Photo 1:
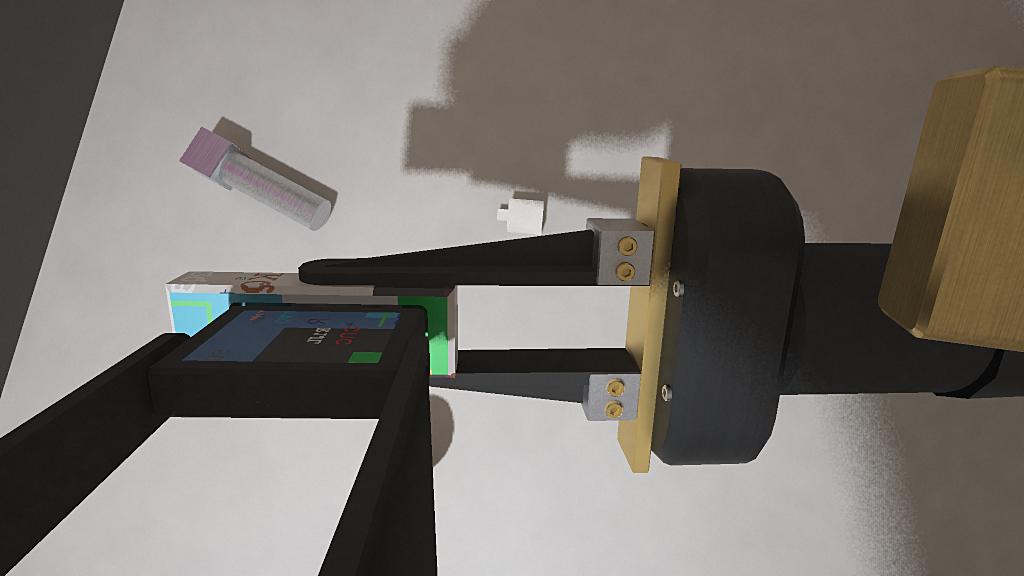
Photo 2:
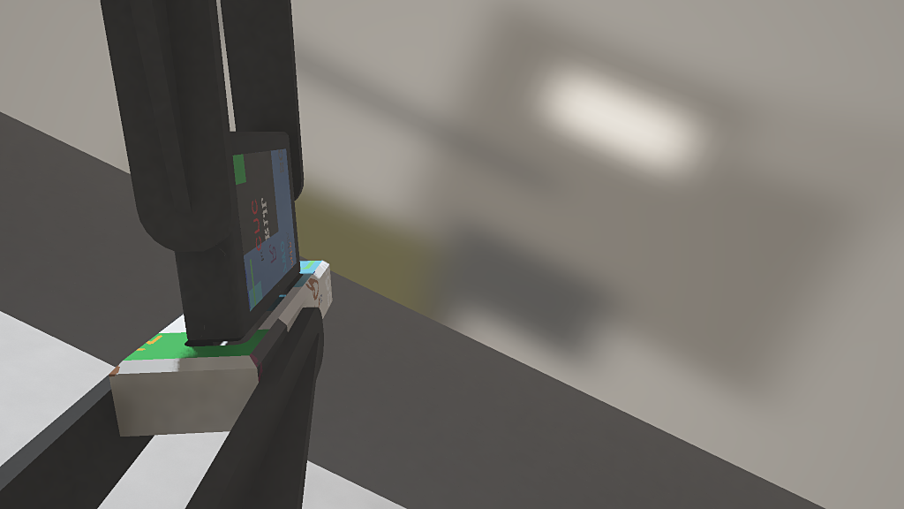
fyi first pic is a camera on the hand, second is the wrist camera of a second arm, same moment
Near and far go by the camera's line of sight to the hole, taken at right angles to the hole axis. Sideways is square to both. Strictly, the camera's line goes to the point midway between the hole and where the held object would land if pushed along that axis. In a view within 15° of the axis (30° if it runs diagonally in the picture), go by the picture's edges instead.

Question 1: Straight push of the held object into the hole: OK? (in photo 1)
Yes. It's lined up and straight, so slide it straight in.

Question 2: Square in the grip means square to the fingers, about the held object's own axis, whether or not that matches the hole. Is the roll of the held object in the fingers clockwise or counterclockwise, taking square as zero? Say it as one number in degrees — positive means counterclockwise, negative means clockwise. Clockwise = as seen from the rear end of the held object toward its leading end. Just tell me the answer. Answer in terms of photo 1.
0
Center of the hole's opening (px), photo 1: (329,325)
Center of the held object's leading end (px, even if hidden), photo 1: (329,325)
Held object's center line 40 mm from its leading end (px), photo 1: (282,386)
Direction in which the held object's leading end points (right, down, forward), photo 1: [-0.02, -0.29, 0.96]
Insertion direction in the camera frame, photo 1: [-0.02, -0.29, 0.96]
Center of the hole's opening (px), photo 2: (255,302)
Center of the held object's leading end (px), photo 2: (255,301)
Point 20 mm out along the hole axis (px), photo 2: (247,229)
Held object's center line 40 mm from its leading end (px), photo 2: (238,151)
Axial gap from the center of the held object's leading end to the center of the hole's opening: 0 mm
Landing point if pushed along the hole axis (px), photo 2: (255,302)
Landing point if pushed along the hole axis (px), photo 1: (329,325)
